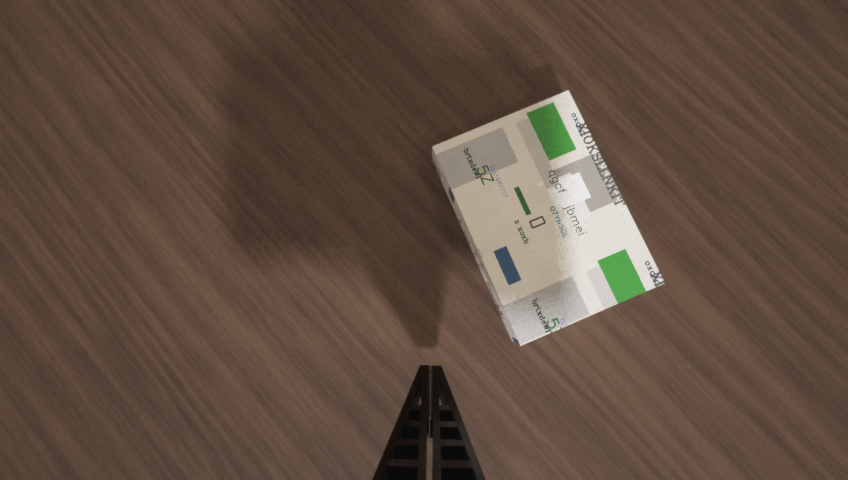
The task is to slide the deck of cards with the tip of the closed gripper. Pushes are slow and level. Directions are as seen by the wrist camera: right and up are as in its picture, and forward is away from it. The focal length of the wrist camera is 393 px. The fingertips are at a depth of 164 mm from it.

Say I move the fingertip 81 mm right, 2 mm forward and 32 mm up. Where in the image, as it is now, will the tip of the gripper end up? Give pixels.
(620, 297)

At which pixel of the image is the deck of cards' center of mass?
(539, 216)

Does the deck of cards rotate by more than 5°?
Yes.

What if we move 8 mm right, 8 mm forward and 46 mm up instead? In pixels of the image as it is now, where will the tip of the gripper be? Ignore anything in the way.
(447, 263)
